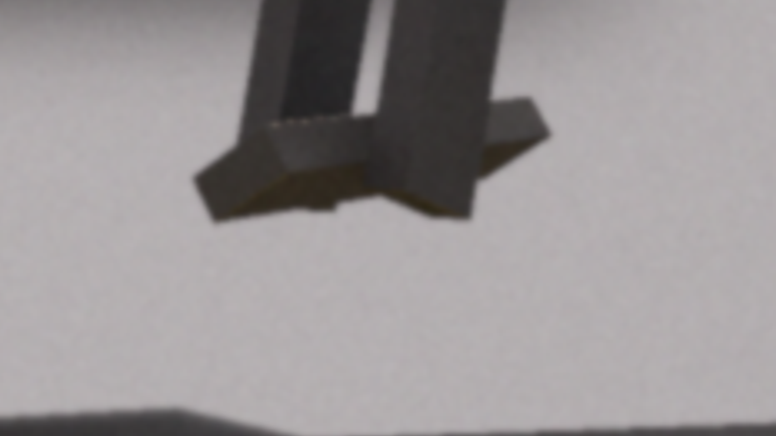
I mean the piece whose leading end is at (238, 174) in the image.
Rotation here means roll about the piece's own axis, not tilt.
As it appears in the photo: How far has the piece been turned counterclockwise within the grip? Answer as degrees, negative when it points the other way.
31.0

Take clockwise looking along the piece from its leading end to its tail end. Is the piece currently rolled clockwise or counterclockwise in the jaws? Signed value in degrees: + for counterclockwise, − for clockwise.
31.0
